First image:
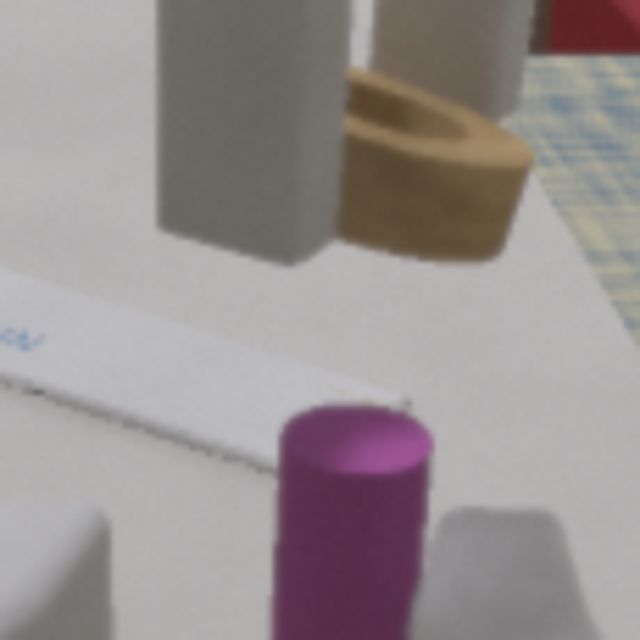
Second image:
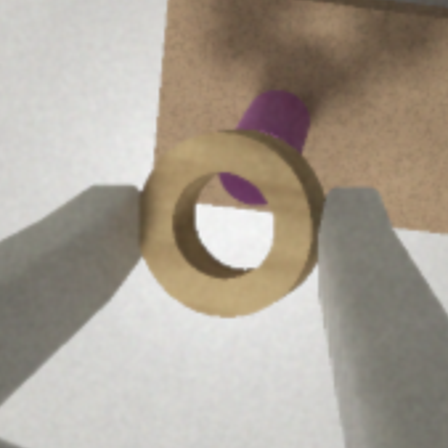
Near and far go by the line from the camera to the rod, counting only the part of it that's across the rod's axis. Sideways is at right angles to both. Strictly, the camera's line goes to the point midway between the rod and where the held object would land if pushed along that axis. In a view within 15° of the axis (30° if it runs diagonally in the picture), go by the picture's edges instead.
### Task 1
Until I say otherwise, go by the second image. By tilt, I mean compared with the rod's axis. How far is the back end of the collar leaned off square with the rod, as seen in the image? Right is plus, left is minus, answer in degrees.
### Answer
-16.0°
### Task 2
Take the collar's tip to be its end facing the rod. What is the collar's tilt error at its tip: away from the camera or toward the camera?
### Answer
The tip is off by 2.3° away from the camera.
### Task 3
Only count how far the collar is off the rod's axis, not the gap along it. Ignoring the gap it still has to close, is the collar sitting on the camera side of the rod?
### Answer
No
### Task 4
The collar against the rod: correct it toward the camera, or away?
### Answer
toward the camera
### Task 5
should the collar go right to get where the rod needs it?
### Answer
no
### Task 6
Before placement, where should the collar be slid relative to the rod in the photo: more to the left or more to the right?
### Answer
It should be slid more to the left.
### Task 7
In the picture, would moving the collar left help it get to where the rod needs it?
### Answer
Yes
